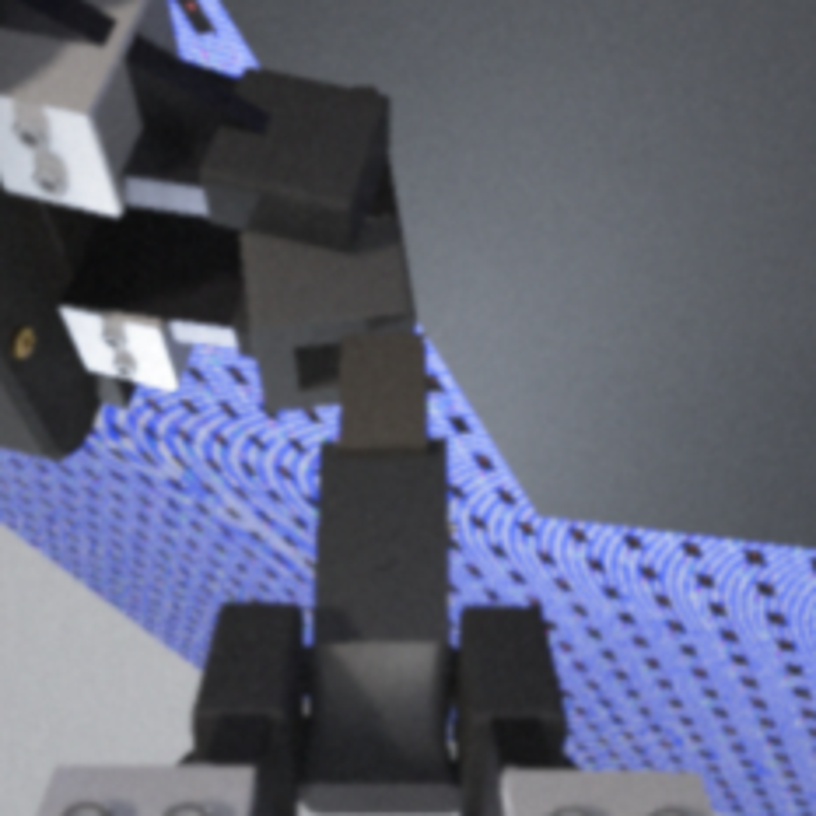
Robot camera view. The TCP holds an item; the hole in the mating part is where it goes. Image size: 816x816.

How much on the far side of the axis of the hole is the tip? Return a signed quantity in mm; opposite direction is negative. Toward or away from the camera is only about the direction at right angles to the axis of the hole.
-4.7
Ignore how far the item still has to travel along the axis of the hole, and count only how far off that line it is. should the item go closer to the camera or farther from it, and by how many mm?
farther from the camera, 4.7 mm
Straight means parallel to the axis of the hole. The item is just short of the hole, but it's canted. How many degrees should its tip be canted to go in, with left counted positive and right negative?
+8°
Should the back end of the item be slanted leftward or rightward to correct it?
It should be slanted rightward.
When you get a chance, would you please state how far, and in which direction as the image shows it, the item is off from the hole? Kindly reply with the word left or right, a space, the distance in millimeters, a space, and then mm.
right 7.0 mm
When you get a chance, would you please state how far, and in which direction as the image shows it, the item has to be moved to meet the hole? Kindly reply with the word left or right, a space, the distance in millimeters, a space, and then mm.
left 7.0 mm
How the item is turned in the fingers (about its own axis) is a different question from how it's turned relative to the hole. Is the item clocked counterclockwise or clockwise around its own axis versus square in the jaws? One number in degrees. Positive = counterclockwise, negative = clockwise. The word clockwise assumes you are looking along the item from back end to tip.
4
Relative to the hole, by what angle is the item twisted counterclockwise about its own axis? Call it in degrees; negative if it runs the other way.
4
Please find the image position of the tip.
(386, 357)
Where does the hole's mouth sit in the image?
(336, 366)
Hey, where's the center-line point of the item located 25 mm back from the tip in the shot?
(384, 521)
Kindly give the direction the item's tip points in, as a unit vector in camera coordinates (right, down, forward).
[0.01, -0.92, 0.39]
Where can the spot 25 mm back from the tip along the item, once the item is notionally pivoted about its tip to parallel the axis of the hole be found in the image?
(411, 522)
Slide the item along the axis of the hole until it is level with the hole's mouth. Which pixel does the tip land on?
(383, 340)
